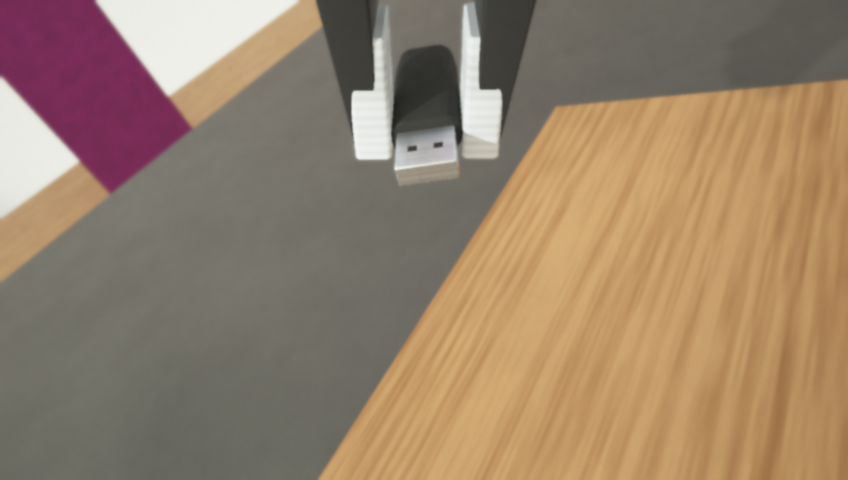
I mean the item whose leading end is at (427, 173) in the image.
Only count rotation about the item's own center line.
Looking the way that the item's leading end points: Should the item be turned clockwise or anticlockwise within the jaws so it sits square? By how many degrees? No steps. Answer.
Anticlockwise, 9°

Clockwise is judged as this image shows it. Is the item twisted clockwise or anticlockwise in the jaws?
Anticlockwise

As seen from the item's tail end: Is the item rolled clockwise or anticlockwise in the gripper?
Clockwise

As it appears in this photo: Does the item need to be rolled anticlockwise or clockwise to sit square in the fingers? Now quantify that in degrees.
Clockwise, 9°
